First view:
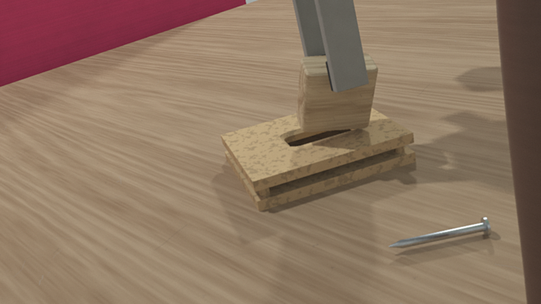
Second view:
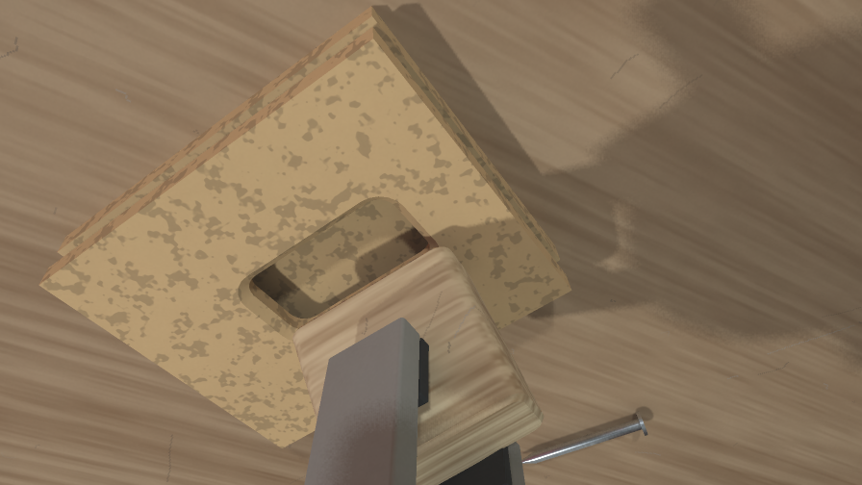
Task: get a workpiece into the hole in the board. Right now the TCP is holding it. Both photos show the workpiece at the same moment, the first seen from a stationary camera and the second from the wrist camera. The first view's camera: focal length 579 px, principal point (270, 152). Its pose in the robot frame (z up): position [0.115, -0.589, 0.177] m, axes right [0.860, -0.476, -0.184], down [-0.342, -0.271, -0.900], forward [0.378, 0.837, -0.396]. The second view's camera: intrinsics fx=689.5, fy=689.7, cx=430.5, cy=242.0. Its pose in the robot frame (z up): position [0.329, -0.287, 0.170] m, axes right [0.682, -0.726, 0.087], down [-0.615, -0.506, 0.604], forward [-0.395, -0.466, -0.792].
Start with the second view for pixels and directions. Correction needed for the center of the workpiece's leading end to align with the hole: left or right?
Left
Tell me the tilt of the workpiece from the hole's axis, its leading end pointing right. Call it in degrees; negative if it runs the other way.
-17
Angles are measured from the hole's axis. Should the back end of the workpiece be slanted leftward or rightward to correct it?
It should be slanted leftward.
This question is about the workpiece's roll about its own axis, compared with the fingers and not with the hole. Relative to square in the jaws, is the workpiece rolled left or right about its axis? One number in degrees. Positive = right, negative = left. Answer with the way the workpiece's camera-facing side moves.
6
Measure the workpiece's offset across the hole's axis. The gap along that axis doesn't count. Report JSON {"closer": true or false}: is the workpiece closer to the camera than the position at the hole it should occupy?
{"closer": false}
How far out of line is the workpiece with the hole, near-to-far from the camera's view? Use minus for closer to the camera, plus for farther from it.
+3 mm
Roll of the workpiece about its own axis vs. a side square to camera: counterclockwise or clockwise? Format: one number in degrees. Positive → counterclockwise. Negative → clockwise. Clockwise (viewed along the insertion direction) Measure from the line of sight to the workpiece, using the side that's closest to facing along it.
14
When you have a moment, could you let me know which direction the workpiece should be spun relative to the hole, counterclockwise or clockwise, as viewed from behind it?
Counterclockwise
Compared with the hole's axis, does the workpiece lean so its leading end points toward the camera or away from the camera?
Toward
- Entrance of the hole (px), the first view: (319, 131)
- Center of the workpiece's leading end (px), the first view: (332, 121)
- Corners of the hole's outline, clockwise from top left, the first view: (281, 135), (344, 116), (358, 126), (292, 146)
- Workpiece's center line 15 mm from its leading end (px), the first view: (335, 97)
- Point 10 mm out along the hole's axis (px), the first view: (316, 113)
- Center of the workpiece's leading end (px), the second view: (382, 305)
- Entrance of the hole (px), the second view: (338, 274)
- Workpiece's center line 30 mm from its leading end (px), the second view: (437, 437)
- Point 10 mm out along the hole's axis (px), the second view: (337, 308)
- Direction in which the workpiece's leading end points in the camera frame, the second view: [-0.36, -0.71, 0.61]
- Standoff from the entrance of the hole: 6 mm
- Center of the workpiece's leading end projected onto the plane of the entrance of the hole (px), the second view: (381, 284)
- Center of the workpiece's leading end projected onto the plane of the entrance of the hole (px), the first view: (333, 132)
